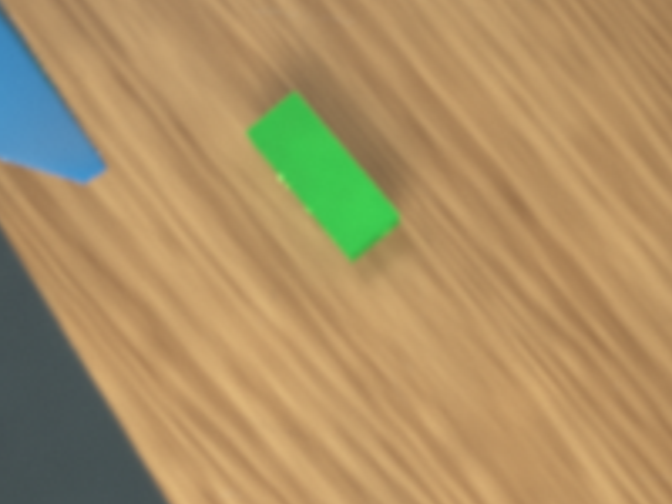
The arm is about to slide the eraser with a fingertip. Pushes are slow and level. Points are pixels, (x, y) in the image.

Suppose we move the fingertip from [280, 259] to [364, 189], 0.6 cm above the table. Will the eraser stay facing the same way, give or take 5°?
No.
